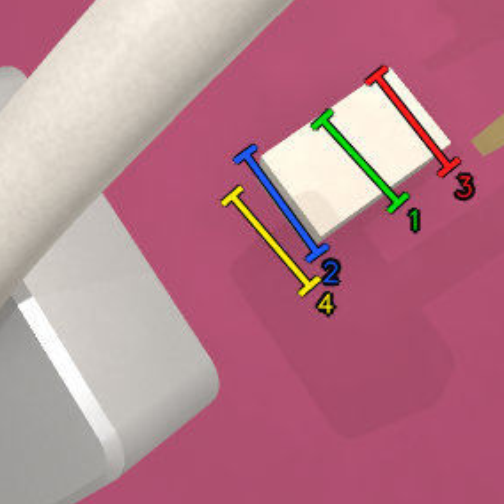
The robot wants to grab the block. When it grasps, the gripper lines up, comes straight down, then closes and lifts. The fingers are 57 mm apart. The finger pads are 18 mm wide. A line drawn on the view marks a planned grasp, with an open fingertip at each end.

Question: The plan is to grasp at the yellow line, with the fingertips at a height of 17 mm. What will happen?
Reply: The fingers miss it, and close on air.
